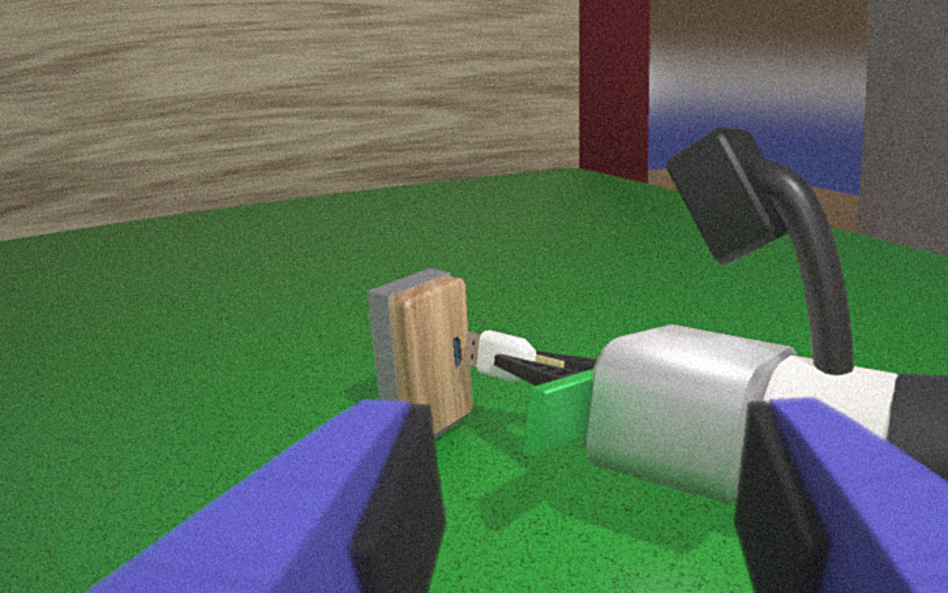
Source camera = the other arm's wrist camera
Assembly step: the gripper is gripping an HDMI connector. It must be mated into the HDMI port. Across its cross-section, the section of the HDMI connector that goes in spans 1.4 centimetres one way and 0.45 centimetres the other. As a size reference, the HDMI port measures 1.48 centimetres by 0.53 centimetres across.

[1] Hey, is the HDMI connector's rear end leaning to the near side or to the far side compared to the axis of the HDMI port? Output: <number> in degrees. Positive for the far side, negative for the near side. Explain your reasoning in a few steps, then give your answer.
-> If it were straight, the HDMI connector would be seen about 53° from end-on
It's seen about 53° from end-on
Its rear end leans 53 - 53 = 0°
Final answer: 0
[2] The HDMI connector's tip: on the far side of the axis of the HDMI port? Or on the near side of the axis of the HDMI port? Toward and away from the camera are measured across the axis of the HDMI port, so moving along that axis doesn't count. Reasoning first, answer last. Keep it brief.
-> Leading end at (468, 346), HDMI port at (457, 351)
Gap along the axis ≈ 7.6 mm
Pushed straight in, it lands at (455, 343)
Its miss has a component of 4.3 px to the near side
Scale that way ≈ 1.36 px/mm
Offset = 4.3 / 1.36 = 3.2 mm
Final answer: Near side
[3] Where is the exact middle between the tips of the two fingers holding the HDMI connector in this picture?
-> (509, 356)
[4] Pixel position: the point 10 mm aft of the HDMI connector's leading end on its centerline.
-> (486, 351)
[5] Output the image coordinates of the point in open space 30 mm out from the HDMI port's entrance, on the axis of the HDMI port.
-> (511, 367)
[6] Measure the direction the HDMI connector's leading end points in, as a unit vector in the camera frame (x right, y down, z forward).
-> [-0.87, -0.13, 0.48]
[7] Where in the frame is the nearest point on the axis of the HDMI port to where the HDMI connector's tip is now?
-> (470, 355)
